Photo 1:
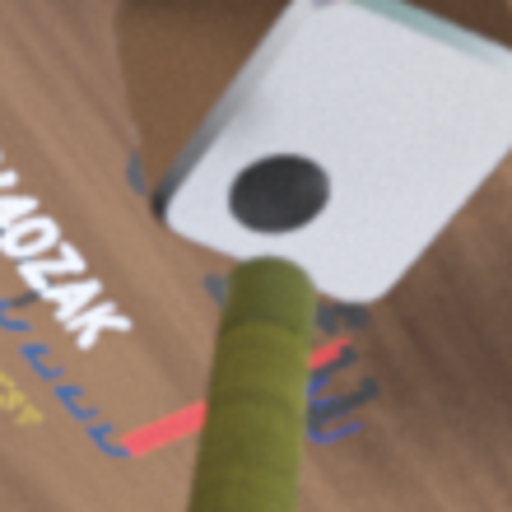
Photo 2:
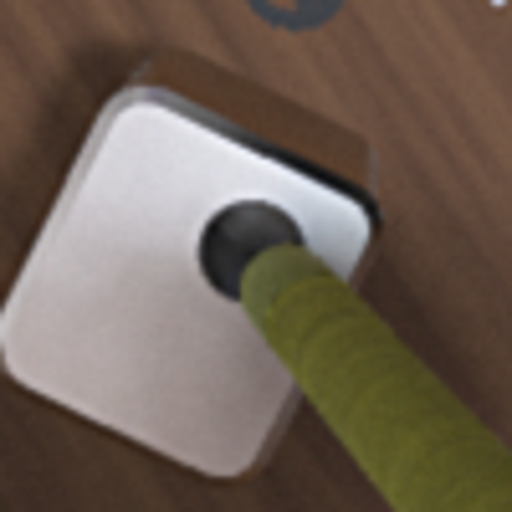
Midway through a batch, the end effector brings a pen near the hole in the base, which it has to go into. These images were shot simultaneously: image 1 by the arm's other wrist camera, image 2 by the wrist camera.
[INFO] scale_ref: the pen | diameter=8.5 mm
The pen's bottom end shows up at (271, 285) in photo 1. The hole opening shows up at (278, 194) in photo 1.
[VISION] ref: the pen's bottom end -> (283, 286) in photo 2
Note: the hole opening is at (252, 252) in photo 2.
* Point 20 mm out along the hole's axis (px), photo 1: (320, 330)
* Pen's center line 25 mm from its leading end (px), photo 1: (247, 463)
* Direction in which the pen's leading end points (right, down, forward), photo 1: [0.26, -0.50, 0.83]
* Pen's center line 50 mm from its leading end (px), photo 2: (463, 494)
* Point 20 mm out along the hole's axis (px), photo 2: (241, 299)
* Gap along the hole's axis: 14 mm
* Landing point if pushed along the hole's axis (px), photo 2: (288, 254)
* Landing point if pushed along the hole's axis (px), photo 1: (245, 193)
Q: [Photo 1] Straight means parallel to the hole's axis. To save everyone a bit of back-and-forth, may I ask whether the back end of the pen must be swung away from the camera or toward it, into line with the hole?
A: Away
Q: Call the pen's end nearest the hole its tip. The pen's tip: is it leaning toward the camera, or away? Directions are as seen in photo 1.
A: away
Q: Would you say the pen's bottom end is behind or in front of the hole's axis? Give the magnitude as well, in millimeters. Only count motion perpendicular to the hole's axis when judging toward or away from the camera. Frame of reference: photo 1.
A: In front, 1 mm
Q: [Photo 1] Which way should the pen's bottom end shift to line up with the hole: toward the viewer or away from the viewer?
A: Away
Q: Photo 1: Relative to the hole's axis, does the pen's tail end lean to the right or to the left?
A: Left
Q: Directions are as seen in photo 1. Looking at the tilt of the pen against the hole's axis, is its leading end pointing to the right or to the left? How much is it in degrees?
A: Right, 13°
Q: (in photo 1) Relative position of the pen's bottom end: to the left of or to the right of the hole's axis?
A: Left
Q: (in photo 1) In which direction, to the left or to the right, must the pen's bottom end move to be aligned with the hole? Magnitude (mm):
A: Right, 3 mm
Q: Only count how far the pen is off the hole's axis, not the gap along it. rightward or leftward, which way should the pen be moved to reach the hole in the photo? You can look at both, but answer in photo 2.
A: leftward
